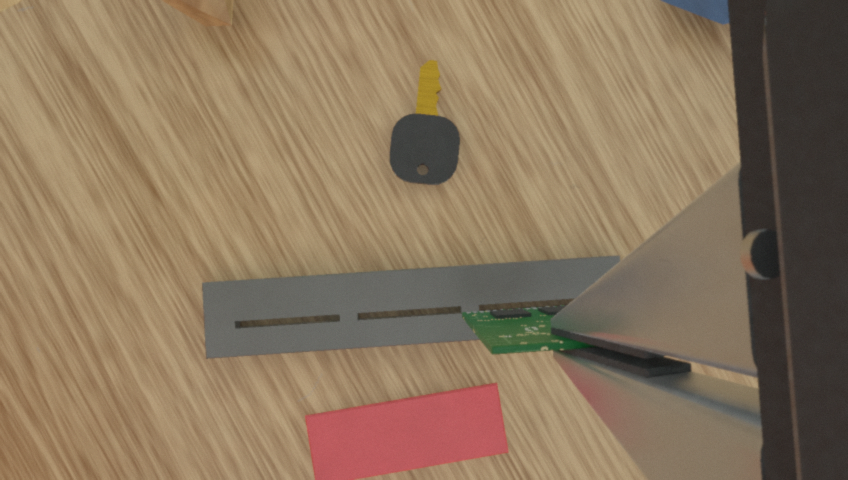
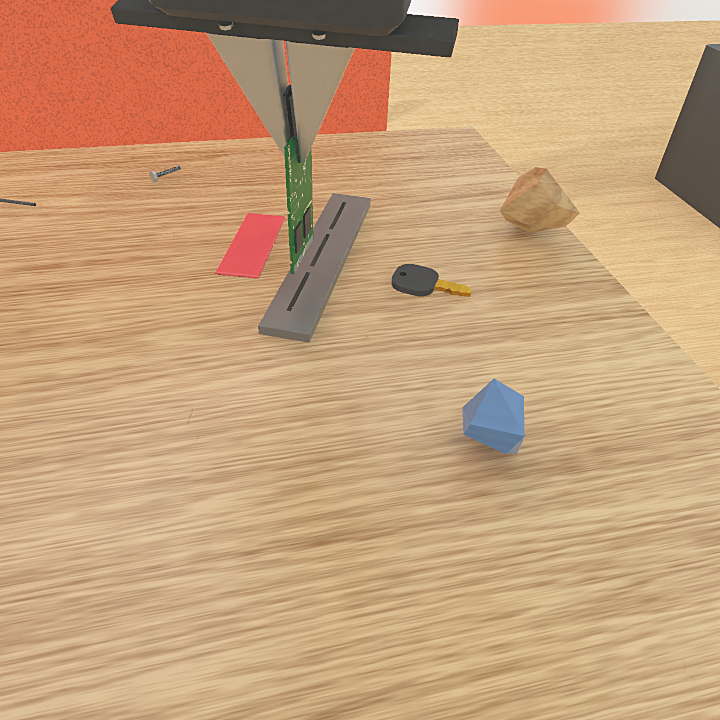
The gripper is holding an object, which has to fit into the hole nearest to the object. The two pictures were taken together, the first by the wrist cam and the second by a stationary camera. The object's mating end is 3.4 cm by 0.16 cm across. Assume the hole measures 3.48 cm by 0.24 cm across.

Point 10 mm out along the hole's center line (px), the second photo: (298, 274)
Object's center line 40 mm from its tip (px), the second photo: (299, 180)
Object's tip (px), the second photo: (302, 256)
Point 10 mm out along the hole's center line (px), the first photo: (537, 307)
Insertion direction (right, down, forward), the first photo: [-0.02, 0.03, 1.00]
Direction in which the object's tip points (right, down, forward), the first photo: [-0.02, 0.03, 1.00]
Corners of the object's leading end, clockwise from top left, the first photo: (461, 312), (571, 304), (571, 310), (461, 317)
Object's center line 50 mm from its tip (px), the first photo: (561, 335)
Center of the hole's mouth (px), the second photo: (298, 290)
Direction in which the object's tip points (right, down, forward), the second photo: [-0.04, 0.74, 0.67]
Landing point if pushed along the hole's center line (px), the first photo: (507, 306)
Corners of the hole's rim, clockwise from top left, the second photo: (306, 271), (310, 272), (290, 311), (286, 310)

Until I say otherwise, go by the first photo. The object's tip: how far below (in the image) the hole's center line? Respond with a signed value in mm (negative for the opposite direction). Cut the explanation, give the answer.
0.4
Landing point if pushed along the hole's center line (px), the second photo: (303, 282)
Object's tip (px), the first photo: (516, 311)
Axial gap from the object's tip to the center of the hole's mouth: 16.0 mm

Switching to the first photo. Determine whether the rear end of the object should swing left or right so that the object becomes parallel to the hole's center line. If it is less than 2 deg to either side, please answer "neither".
neither
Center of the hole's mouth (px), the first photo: (530, 305)
